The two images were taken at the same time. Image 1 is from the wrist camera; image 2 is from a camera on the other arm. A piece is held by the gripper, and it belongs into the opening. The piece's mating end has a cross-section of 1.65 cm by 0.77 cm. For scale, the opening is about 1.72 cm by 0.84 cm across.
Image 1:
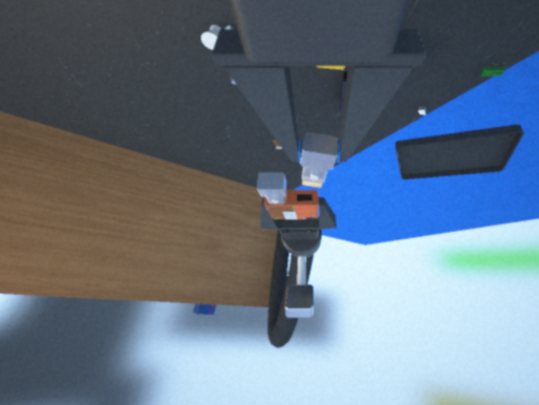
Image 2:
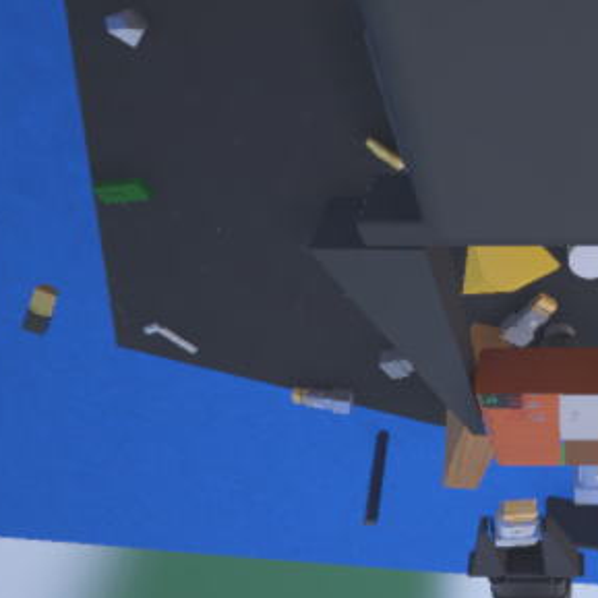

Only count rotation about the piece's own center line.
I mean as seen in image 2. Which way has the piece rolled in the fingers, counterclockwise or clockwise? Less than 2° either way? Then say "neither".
Counterclockwise
